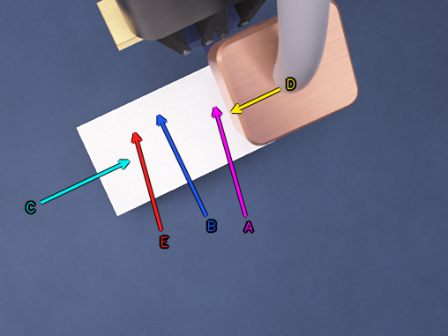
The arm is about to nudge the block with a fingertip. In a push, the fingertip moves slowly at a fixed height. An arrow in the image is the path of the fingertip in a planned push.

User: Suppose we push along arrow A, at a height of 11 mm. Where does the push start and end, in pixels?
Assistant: From [245, 215] to [215, 108]

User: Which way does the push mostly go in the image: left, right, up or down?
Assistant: up

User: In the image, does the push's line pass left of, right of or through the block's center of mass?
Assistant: Right of it

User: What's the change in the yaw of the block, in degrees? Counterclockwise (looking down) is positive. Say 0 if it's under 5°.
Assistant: 27
